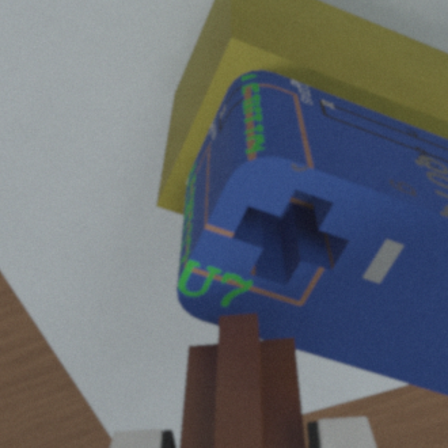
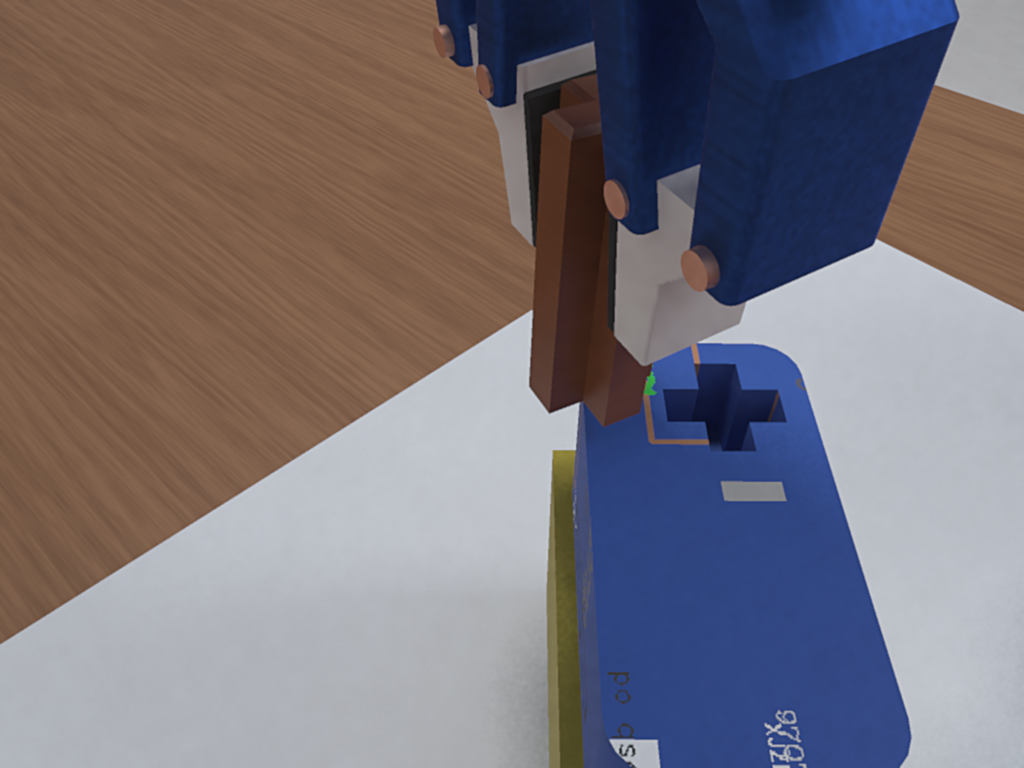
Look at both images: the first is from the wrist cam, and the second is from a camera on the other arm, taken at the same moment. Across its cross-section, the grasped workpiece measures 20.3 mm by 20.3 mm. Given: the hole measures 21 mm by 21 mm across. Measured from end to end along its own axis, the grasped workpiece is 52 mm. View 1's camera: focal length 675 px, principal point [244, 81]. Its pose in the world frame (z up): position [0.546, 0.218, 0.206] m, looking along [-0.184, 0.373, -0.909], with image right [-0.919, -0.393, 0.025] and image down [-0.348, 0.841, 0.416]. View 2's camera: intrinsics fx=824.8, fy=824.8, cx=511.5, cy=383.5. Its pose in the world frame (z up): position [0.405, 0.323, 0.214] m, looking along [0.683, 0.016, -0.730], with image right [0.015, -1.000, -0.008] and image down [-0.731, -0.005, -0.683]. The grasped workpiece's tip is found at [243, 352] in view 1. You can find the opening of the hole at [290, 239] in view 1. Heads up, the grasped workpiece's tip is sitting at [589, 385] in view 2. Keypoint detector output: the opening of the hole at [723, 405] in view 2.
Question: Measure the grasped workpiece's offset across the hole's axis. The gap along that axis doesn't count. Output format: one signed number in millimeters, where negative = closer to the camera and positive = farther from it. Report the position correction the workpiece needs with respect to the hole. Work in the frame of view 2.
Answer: 6

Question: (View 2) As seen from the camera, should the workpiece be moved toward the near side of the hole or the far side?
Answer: far

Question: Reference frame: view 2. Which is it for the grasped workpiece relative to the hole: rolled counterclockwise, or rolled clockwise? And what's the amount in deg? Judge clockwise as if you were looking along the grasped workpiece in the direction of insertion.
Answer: 28 degrees counterclockwise
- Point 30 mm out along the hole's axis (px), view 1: [308, 366]
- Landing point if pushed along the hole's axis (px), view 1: [242, 330]
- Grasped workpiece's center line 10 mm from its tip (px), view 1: [243, 393]
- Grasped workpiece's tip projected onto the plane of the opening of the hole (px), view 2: [587, 406]

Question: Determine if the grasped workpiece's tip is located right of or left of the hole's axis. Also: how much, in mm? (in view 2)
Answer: 24 mm left
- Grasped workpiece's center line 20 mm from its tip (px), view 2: [600, 295]
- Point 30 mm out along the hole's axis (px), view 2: [758, 274]
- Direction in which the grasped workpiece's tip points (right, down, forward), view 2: [-0.02, 0.70, 0.71]

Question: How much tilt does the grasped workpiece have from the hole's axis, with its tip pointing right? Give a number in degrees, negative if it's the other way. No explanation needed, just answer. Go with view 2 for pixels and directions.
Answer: -1

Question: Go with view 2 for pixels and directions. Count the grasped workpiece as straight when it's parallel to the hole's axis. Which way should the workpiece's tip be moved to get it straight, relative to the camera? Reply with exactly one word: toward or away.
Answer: away

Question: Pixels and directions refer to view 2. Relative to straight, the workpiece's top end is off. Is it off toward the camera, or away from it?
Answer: away

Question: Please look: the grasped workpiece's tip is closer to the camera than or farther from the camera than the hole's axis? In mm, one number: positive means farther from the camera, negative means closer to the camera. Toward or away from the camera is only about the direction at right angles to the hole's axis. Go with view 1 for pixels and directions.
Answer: 22

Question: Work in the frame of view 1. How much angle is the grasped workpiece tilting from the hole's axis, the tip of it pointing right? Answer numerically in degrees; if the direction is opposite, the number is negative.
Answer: 1

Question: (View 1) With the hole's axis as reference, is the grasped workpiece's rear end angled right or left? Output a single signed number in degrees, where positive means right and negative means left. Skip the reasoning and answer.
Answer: -1

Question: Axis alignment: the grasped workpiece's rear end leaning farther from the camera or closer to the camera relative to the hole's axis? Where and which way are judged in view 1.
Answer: Closer
